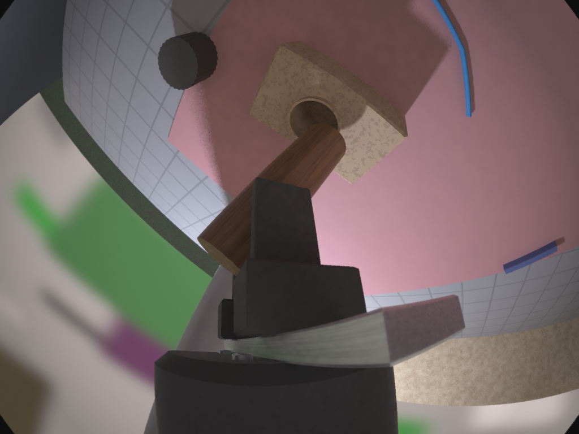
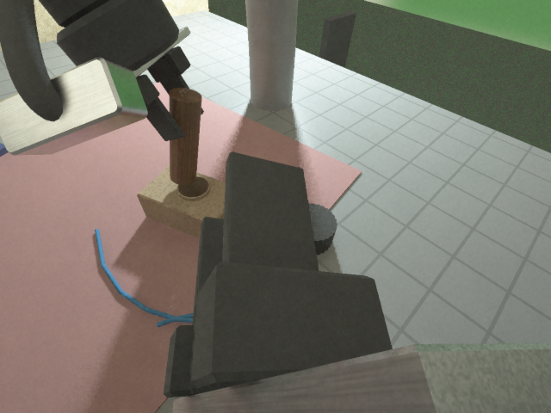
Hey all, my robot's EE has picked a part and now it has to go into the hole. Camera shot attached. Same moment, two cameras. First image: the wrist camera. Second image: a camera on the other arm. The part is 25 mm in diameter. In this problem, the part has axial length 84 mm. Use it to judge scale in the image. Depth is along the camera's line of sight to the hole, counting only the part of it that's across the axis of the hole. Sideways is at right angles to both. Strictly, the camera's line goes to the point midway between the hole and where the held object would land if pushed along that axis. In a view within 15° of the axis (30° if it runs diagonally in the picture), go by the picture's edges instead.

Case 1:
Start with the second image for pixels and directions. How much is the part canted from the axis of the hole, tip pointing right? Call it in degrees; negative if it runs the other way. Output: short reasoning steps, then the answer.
Tip at (183, 176)
50 mm back along its center line: (184, 132)
If it were straight, that would be at (172, 133)
The difference has a component of 12.3 px right
At about 1.2 px/mm, that's 12.3 / 1.2 = 10.3 mm
Its tail end leans asin(10.3 / 50) = 12° that way, so its tip points left
=> -12
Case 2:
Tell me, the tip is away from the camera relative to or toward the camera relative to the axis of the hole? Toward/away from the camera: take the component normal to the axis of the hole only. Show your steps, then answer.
The second image: tip at (183, 176), hole at (193, 186)
The first image: tip at (325, 143), hole at (313, 123)
Let g be the gap along the axis, d the offset away from the second image's camera, and s the offset to the right in the second image
s ≈ -7.4 mm
In the second image it looks 11.4 mm out along the axis: 0.73 g + 0.68 d + 0.01 s = 11.4
In the first image it looks 12.2 mm across the axis (right is positive): 0.69 d - 0.72 s = 12.2
Solving: g = 6.4 mm, d = 10.0 mm
=> away
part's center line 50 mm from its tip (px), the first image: (273, 200)
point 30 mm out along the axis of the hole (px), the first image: (294, 149)
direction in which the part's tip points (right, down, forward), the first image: [0.54, -0.69, 0.48]
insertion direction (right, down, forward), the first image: [0.37, -0.73, 0.58]
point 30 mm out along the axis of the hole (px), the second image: (188, 162)
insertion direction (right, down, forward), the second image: [-0.04, 0.67, 0.74]
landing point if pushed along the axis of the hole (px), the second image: (184, 181)
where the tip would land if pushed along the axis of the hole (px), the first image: (328, 137)
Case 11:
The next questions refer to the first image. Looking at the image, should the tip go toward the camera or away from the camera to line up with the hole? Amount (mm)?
toward, 3.1 mm
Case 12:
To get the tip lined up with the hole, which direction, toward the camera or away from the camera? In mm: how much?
toward, 3.1 mm
